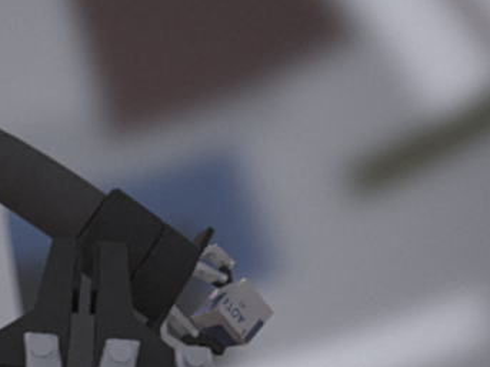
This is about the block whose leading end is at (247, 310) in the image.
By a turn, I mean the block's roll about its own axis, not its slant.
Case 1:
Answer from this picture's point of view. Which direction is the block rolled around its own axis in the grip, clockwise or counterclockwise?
clockwise
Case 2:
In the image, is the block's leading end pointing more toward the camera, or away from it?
toward
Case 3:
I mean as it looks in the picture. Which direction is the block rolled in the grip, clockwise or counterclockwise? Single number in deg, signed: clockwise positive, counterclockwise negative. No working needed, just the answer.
14
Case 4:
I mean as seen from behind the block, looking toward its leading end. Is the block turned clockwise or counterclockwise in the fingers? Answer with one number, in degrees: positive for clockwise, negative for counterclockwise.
-14
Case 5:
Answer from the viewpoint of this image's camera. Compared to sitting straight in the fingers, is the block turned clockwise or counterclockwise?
clockwise
